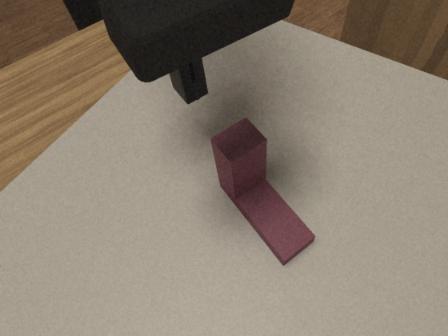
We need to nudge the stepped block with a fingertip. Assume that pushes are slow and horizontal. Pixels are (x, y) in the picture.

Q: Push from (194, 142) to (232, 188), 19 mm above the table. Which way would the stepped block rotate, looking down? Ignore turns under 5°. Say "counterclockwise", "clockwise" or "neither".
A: counterclockwise
